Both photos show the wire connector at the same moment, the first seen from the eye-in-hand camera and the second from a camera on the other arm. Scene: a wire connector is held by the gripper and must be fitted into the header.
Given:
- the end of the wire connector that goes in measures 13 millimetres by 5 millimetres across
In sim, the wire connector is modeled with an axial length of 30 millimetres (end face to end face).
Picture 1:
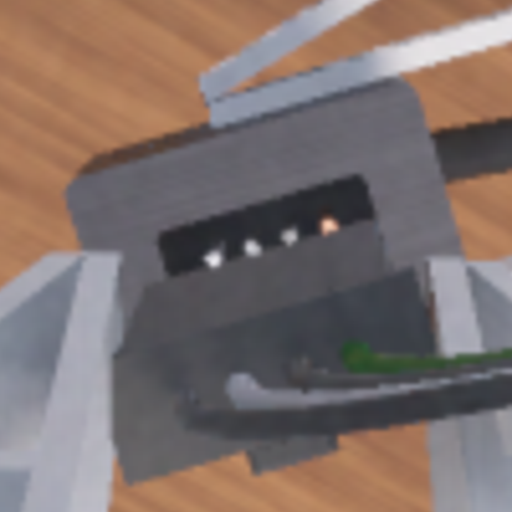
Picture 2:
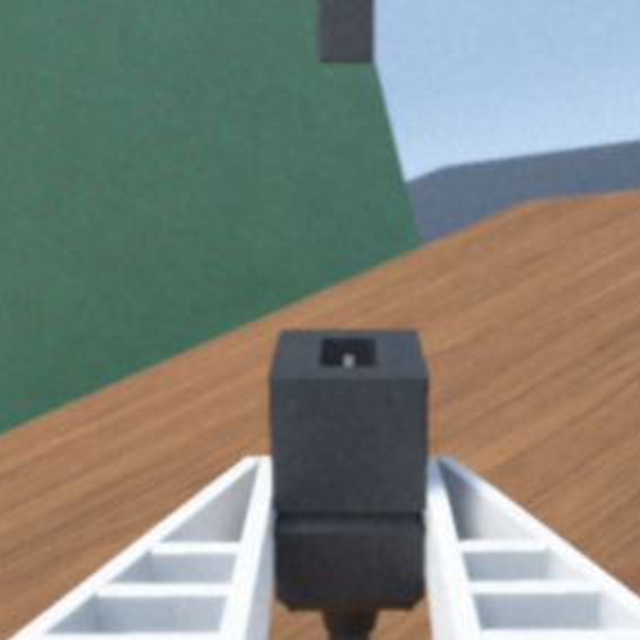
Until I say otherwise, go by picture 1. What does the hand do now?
It's lined up and straight, so push it straight in.

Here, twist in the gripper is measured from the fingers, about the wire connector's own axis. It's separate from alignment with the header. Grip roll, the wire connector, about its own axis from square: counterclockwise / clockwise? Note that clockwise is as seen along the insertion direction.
counterclockwise
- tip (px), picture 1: (271, 296)
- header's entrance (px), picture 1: (271, 245)
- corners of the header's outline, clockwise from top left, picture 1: (153, 233), (363, 171), (388, 256), (179, 318)
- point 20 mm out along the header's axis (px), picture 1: (271, 280)
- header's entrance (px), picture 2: (348, 351)
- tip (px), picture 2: (345, 62)
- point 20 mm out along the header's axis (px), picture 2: (347, 141)
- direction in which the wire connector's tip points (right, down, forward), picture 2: [0.00, 0.94, 0.34]
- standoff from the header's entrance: 27.0 mm
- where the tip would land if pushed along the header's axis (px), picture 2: (347, 351)
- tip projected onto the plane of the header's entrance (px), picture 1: (271, 246)
